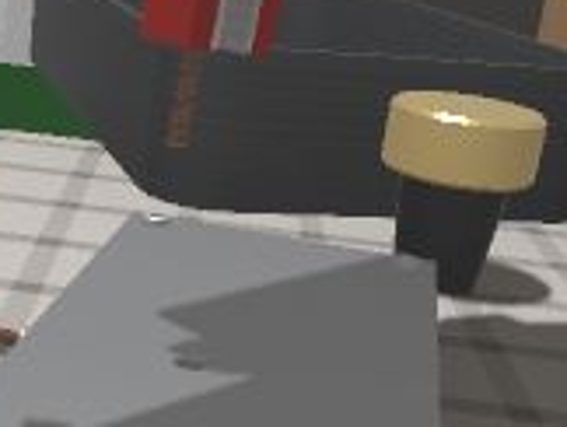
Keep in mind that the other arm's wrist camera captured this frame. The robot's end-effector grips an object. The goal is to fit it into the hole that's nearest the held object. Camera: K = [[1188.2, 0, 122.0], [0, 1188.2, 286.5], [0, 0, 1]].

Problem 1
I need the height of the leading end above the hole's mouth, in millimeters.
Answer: 29
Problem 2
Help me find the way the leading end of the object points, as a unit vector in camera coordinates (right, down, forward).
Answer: [-0.17, 0.95, 0.27]
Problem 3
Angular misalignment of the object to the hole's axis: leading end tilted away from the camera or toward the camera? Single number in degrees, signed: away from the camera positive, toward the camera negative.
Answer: -4
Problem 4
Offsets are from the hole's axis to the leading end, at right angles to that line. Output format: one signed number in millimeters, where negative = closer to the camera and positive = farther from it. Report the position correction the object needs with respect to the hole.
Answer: -6
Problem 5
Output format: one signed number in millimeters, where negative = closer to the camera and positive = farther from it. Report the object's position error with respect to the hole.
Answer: 6
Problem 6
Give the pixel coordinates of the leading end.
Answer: [176, 144]
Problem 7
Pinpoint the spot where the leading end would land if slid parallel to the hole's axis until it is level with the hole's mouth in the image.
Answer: [152, 340]
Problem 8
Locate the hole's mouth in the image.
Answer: [190, 362]
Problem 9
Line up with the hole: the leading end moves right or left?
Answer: Right
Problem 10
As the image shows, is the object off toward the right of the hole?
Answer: No
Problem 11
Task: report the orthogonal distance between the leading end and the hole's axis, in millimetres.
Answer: 8
